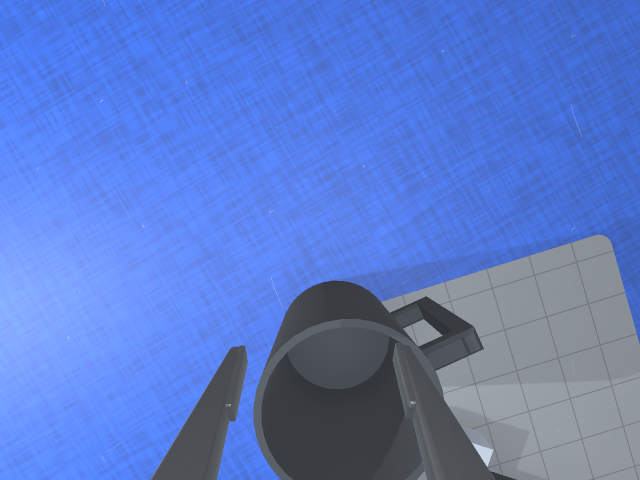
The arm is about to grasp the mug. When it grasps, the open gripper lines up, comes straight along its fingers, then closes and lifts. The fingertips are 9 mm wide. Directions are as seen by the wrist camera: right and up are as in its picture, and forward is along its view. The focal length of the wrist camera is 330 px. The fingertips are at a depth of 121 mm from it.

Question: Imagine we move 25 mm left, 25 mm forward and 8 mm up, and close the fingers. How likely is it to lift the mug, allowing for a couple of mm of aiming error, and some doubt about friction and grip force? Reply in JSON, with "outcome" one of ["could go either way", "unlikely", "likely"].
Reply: {"outcome": "unlikely"}

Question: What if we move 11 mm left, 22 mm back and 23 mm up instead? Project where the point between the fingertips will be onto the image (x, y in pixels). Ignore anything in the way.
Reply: (282, 300)

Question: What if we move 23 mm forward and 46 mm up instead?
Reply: (320, 228)
